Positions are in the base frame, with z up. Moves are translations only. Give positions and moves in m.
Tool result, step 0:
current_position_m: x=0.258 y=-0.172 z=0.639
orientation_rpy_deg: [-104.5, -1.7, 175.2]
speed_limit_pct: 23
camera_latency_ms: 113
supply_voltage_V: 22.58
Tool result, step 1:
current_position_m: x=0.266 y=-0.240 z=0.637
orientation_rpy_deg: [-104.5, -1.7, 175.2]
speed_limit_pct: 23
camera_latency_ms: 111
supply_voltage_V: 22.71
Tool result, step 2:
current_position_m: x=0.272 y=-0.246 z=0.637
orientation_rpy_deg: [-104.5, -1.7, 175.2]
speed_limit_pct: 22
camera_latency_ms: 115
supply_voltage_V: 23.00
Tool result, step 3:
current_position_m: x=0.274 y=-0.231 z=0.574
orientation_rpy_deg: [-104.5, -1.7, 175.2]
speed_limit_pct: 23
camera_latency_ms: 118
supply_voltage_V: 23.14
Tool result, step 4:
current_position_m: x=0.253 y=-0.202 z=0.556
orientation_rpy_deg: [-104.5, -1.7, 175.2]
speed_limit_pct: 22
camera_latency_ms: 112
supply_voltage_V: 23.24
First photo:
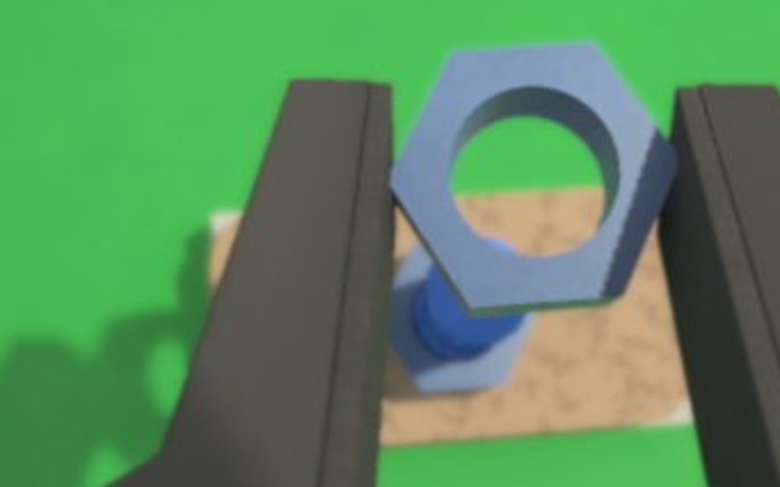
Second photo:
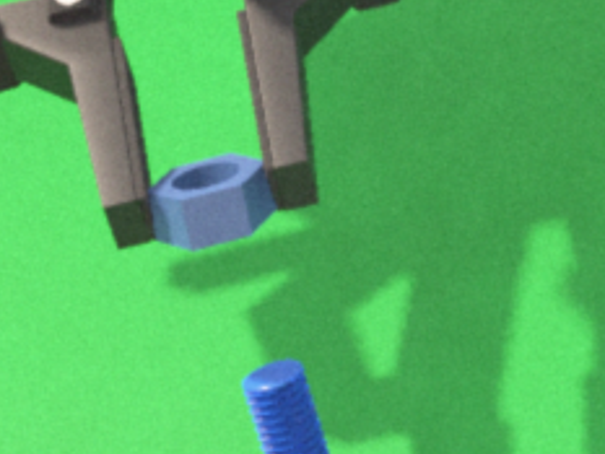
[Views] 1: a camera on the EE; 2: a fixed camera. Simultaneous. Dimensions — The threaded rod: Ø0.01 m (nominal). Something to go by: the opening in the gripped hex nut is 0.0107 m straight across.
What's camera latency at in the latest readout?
112 ms
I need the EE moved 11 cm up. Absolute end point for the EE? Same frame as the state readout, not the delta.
x=0.253 y=-0.202 z=0.666
